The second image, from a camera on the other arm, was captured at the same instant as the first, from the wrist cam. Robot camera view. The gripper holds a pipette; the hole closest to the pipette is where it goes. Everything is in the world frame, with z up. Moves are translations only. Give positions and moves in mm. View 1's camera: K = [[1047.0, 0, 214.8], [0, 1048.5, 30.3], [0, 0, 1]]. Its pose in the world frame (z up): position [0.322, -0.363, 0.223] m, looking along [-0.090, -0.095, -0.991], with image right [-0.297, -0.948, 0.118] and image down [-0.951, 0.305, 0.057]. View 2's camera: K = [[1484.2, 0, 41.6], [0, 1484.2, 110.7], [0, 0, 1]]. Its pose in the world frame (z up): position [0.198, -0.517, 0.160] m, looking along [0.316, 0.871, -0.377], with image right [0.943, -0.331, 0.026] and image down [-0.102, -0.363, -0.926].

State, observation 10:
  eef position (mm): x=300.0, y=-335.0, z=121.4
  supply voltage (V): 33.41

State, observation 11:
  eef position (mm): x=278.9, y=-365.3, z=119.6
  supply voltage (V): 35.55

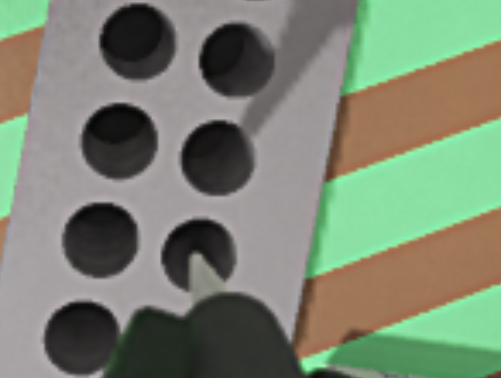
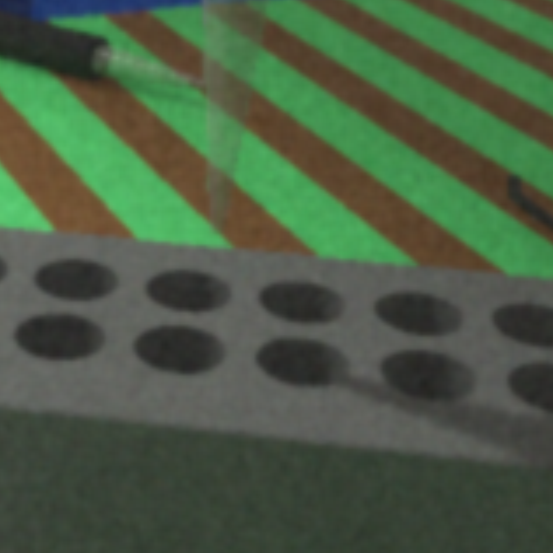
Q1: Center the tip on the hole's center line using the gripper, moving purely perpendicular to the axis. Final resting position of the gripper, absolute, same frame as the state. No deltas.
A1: x=274.4, y=-366.2, z=119.6

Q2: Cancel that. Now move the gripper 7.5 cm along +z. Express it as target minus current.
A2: x=0.0, y=0.0, z=75.0

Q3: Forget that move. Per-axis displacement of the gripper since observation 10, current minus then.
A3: x=-21.1, y=-30.3, z=-1.8
